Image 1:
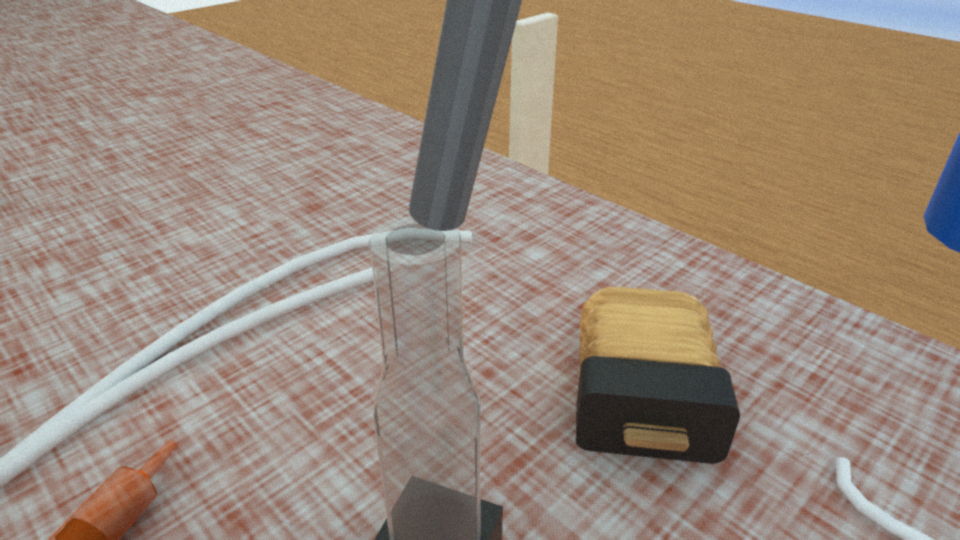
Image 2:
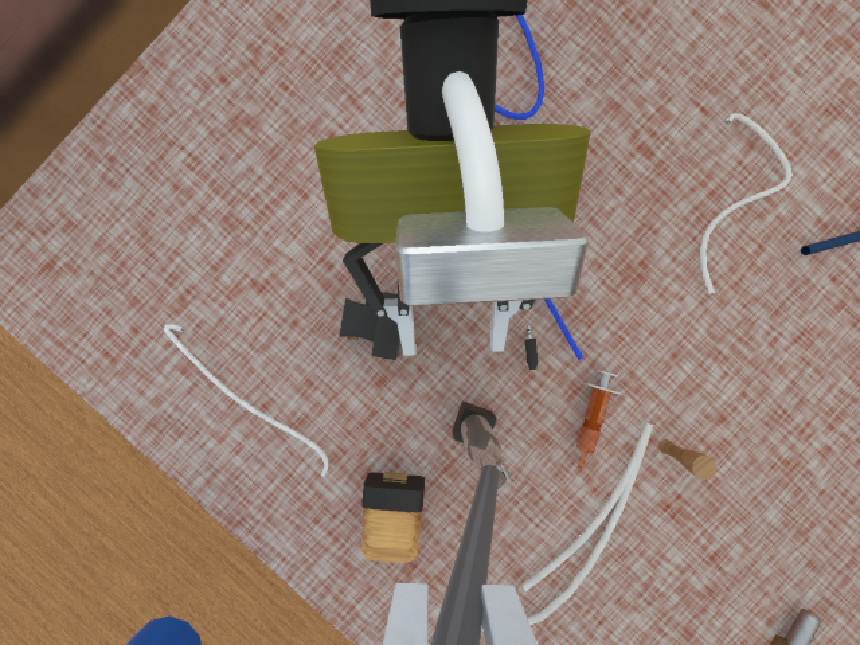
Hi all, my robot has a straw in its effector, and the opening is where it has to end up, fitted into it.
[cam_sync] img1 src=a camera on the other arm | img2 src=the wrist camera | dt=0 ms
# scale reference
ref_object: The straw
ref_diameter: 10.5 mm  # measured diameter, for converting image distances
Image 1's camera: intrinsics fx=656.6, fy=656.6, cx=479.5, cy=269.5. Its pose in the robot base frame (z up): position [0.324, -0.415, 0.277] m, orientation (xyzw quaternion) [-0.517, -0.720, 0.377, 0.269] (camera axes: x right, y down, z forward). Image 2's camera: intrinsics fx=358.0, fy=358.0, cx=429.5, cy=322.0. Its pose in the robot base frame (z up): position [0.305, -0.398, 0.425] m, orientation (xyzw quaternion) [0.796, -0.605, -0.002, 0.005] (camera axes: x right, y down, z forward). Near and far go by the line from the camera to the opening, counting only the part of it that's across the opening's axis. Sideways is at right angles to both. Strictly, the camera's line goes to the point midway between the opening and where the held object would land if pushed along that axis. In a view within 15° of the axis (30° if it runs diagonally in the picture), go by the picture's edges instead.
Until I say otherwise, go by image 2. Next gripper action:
Swing the straw's rear end 9 degrees right and 12 degrees away from the camera, pivoting on its tip. Shift the straw 2.2 mm right and 9.7 mm away from the camera. Then guide it straight in.
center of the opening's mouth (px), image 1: [415, 238]
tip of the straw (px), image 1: [437, 211]
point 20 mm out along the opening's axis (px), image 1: [409, 147]
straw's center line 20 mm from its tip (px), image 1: [458, 116]
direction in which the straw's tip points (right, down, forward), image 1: [-0.22, 0.71, 0.67]
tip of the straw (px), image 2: [490, 473]
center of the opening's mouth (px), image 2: [496, 479]
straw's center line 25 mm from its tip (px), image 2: [487, 487]
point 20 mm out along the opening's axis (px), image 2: [503, 495]
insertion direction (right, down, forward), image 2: [0.00, -0.01, 1.00]
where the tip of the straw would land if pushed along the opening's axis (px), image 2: [487, 466]
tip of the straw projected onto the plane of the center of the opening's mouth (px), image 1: [439, 262]
